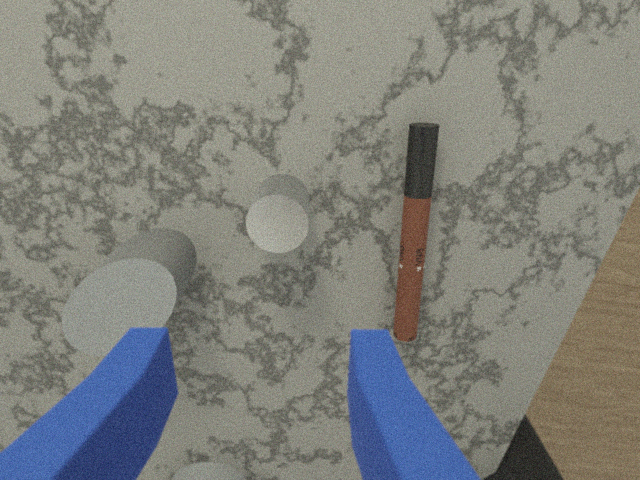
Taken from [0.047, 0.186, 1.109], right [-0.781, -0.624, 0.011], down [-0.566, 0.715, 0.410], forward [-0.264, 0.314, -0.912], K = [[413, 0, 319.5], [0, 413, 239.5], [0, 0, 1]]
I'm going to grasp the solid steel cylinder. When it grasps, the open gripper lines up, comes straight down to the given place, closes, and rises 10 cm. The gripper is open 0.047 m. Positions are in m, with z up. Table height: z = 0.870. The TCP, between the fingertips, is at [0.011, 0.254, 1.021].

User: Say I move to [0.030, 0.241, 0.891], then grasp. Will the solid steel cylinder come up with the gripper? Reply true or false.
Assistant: false

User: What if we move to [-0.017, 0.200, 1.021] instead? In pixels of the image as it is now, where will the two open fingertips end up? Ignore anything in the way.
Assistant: [385, 280] and [575, 282]

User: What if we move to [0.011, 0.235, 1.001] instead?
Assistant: [227, 276] and [385, 278]

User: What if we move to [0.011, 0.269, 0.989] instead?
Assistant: [179, 327] and [314, 328]

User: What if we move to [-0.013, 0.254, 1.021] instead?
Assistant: [248, 404] and [413, 405]

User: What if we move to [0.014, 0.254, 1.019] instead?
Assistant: [165, 352] and [339, 353]

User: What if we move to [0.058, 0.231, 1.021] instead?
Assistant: [38, 191] and [253, 194]

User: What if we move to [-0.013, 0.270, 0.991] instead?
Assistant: [233, 365] and [363, 366]
